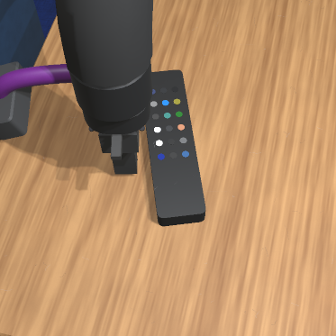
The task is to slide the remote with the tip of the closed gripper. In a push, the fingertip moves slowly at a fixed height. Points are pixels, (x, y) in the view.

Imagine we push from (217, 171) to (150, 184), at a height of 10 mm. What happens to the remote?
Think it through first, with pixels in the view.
In the view, it goes mostly left.
The center of mass is at (170, 143).
The push's line passes below the center of mass.
Pushing left, below the center of mass, turns it clockwise.
Answer: It slides, and turns clockwise by about 35° (seen from above).
